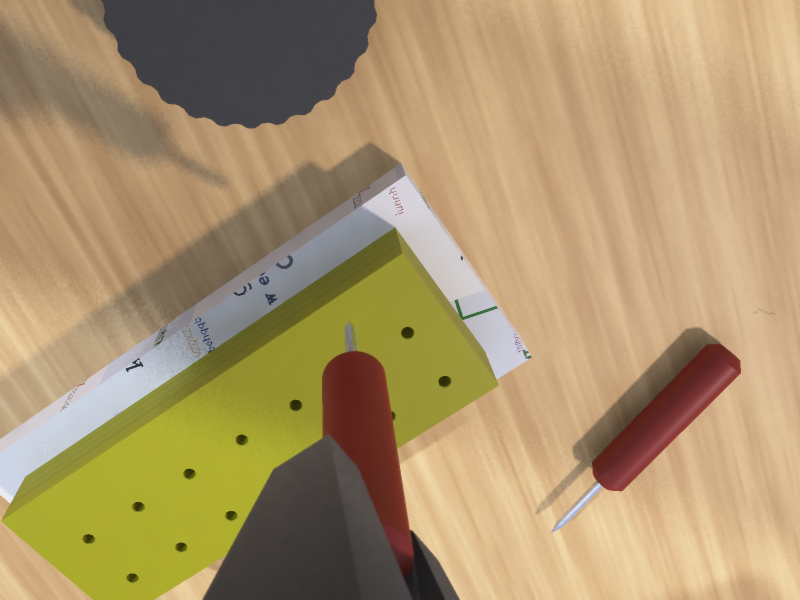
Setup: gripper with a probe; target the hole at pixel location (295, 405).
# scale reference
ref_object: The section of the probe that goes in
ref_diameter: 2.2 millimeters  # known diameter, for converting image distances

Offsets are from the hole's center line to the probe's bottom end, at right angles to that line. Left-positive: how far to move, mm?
10.0 mm
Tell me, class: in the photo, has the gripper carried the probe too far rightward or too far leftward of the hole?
It has carried it too far rightward.
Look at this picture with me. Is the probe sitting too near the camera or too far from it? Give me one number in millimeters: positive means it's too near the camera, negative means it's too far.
+22.3 mm
